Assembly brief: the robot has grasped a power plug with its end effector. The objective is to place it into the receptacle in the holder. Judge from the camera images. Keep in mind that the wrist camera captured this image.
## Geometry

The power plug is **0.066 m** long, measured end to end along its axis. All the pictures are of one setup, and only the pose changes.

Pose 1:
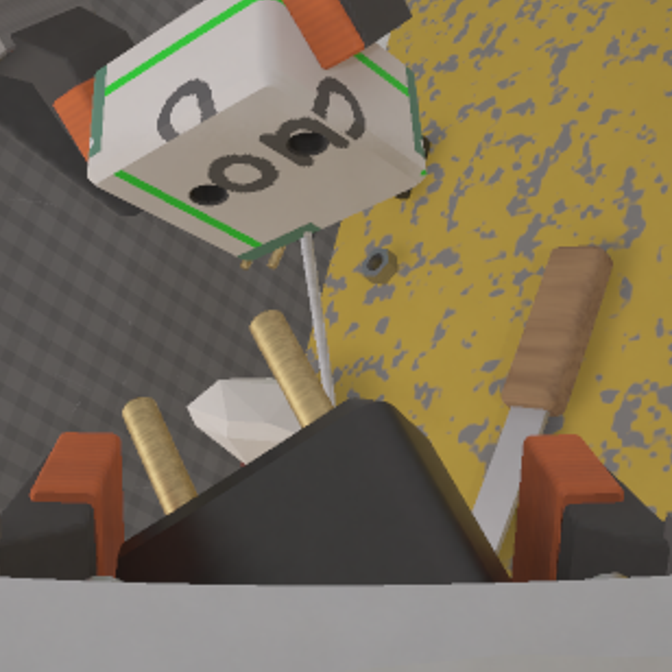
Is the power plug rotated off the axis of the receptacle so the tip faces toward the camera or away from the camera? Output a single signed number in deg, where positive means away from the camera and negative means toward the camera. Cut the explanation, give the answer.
9
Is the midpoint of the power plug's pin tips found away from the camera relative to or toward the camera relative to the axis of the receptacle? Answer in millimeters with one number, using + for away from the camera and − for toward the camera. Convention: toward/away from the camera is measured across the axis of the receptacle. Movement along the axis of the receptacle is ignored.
-9.4
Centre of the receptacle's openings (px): (256, 170)
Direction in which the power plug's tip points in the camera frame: [-0.40, -0.73, 0.55]

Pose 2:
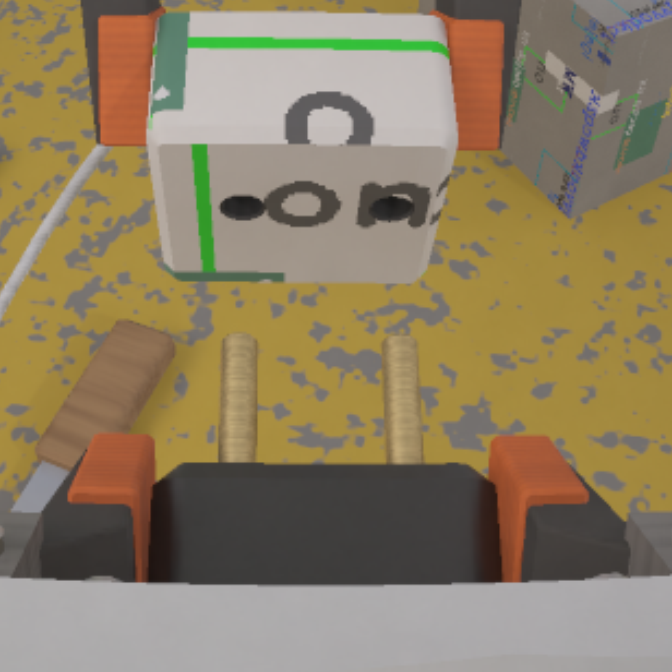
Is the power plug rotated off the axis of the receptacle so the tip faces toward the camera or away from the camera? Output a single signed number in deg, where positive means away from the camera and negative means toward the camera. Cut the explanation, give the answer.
0
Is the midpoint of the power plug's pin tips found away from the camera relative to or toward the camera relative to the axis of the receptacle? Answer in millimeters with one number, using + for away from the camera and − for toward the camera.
0.0
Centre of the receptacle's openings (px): (317, 208)
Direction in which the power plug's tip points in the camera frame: [0.01, -0.87, 0.50]

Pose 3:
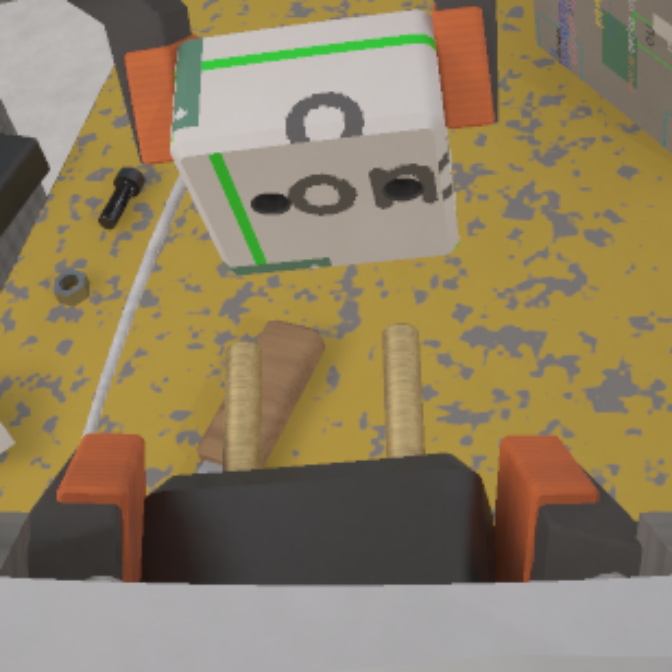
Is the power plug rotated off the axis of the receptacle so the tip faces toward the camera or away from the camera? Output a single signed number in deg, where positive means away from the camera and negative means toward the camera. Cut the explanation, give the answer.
-1
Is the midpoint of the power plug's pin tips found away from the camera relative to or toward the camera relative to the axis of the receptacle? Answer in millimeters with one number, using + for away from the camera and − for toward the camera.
-13.2
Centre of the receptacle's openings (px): (336, 197)
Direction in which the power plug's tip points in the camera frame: [0.01, -0.87, 0.49]

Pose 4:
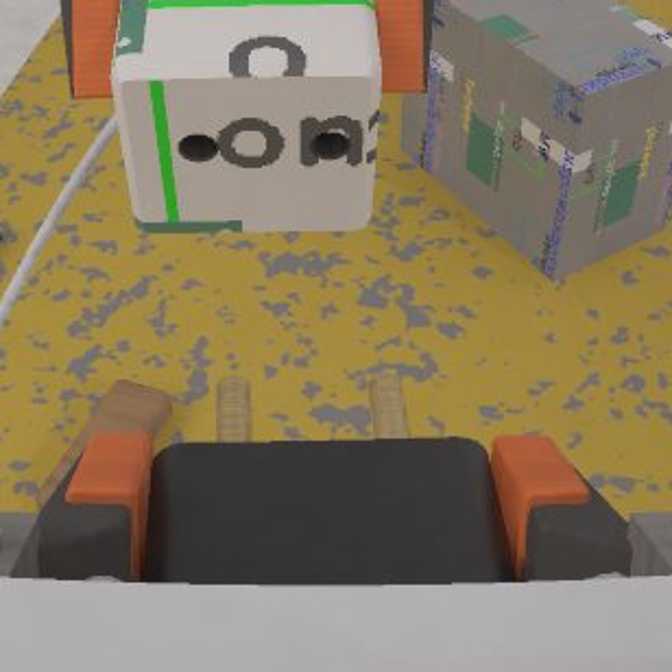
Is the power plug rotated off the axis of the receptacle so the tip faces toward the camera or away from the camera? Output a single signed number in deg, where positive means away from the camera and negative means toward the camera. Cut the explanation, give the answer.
17
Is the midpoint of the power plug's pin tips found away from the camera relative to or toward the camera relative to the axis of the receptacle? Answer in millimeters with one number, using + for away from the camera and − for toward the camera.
3.7
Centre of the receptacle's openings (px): (264, 147)
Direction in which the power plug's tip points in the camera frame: [-0.02, -0.58, 0.81]

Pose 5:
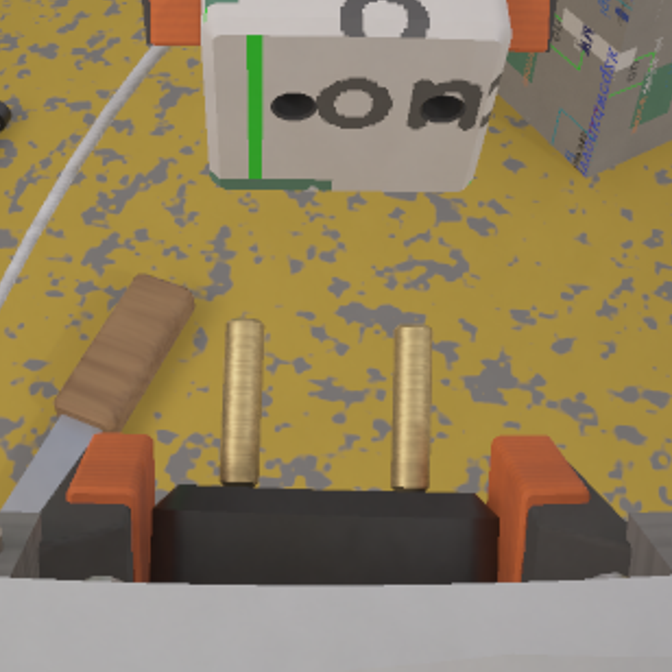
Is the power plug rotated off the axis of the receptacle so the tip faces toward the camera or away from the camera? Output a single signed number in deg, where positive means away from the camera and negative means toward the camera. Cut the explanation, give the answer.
-18
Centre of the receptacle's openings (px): (368, 108)
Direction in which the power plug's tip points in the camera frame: [0.04, -0.98, 0.19]

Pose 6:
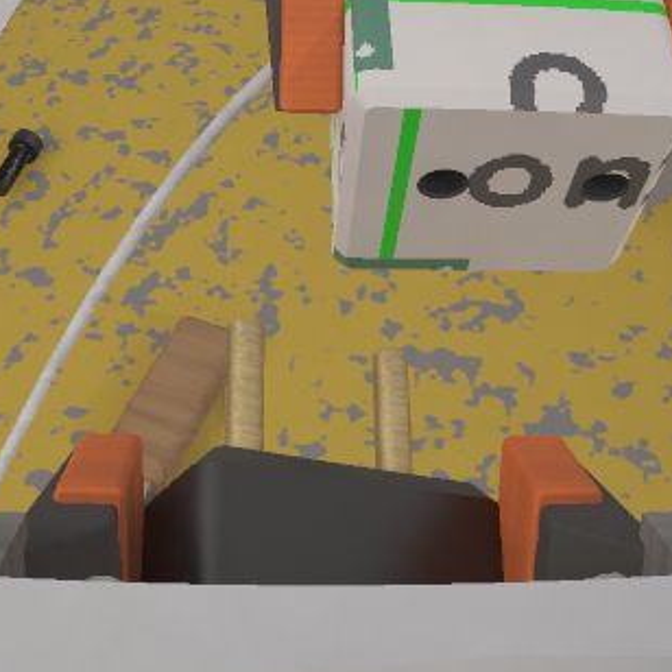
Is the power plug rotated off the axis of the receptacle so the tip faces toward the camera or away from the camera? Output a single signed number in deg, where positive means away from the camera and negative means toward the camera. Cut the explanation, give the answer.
0
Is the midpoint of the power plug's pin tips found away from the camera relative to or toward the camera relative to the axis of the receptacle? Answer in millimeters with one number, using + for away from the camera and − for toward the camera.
12.6
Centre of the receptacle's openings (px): (525, 185)
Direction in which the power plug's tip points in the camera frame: [0.01, -0.87, 0.50]

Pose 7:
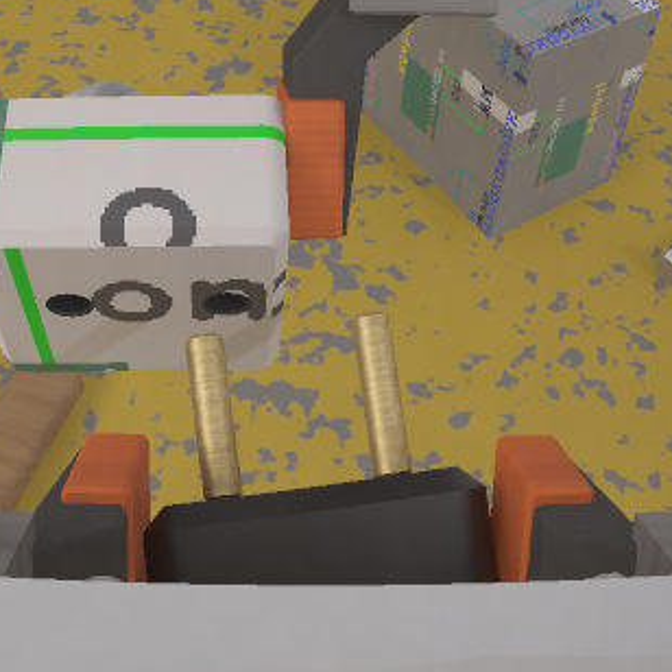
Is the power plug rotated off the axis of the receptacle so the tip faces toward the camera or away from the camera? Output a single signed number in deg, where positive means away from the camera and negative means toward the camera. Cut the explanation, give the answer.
-16
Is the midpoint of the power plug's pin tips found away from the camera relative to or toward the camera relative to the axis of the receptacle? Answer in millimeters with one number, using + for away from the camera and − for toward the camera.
-5.8
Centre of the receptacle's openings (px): (148, 305)
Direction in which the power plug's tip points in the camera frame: [-0.13, -0.97, 0.23]

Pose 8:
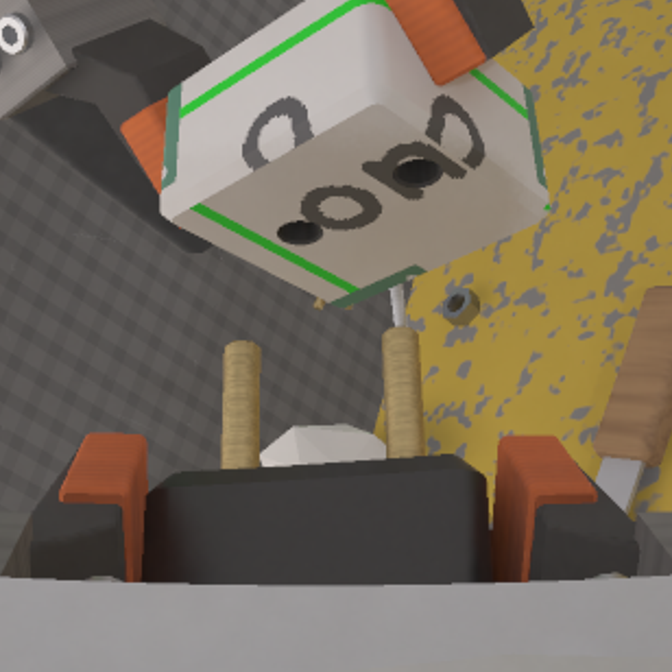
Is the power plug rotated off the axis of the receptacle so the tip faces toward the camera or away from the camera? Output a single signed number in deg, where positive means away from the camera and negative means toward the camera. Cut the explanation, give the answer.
0
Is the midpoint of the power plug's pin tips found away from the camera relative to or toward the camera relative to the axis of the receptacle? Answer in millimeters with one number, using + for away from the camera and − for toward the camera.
4.9
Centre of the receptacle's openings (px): (356, 204)
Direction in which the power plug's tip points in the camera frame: [0.01, -0.87, 0.50]
